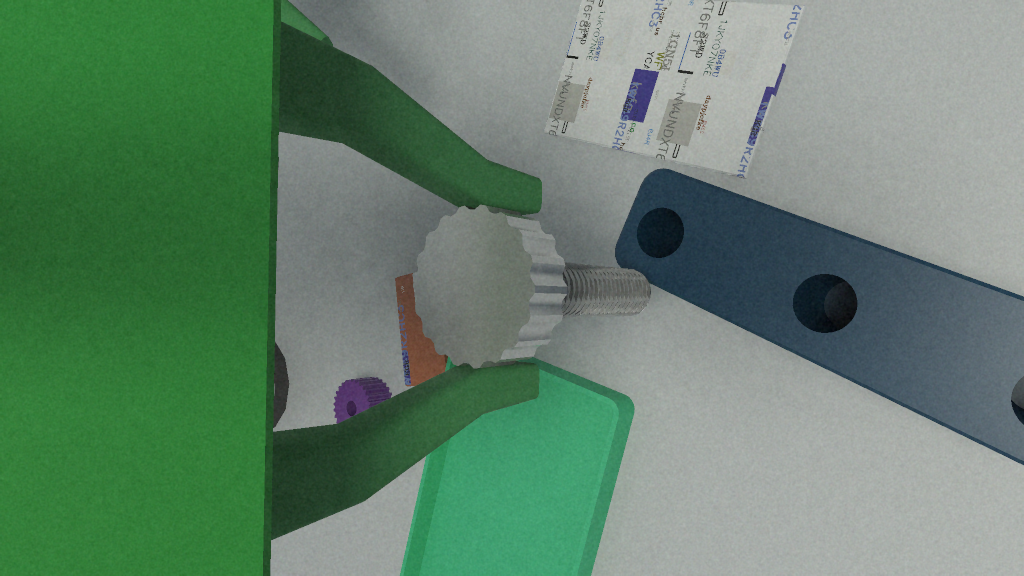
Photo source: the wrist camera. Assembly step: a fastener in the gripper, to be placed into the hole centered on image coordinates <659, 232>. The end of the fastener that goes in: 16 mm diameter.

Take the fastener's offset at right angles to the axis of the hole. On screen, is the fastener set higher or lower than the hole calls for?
lower

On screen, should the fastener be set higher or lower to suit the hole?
higher

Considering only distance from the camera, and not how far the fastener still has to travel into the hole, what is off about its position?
It is too far from the camera

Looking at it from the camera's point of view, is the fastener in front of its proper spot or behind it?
behind

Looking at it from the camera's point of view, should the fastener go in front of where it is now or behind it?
front
